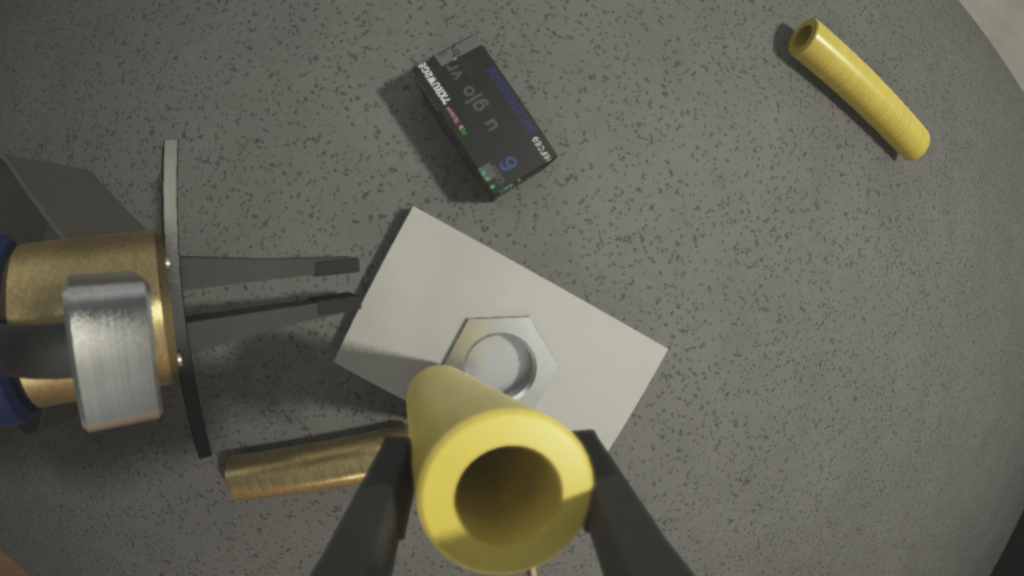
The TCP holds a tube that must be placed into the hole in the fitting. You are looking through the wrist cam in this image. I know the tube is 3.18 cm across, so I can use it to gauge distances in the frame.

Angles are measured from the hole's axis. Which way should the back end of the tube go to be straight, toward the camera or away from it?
Away from the camera, by 11°.
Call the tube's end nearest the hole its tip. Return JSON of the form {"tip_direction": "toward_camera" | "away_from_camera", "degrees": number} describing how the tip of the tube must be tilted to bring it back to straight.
{"tip_direction": "toward_camera", "degrees": 11}
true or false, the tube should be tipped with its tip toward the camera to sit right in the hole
true
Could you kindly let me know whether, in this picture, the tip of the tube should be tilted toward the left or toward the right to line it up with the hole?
The tip should be tilted toward the right.
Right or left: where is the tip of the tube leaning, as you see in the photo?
left
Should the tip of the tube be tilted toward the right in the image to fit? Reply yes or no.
yes
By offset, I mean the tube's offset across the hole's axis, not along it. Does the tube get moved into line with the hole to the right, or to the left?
right
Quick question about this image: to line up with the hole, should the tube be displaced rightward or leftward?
It should be displaced rightward.
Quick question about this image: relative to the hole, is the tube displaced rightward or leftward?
It's displaced leftward.
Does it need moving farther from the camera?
No.
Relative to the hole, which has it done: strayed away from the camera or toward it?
away
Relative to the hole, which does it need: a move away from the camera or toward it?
toward
